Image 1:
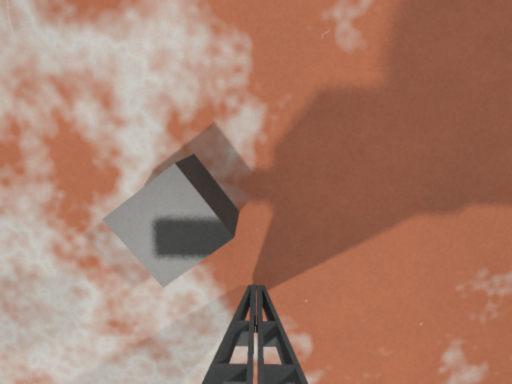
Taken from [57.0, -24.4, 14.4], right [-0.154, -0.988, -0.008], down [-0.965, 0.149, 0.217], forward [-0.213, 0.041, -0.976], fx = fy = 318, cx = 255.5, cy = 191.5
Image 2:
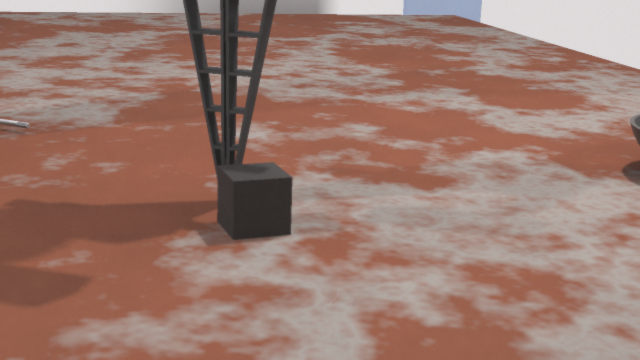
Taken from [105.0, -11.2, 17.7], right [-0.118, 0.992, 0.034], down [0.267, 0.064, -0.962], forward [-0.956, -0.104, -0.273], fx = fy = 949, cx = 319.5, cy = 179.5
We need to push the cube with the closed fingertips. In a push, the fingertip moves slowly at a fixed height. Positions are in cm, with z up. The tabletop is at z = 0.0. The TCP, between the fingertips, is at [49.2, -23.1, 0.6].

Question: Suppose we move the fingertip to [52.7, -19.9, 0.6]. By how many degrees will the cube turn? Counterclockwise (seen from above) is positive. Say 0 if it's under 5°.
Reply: -38
